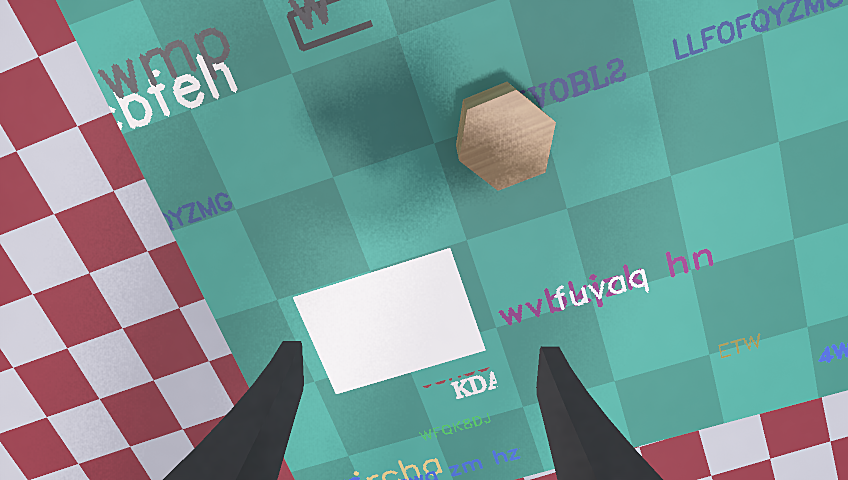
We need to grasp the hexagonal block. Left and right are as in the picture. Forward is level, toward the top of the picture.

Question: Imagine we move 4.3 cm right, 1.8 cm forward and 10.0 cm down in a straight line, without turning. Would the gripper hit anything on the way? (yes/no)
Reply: no
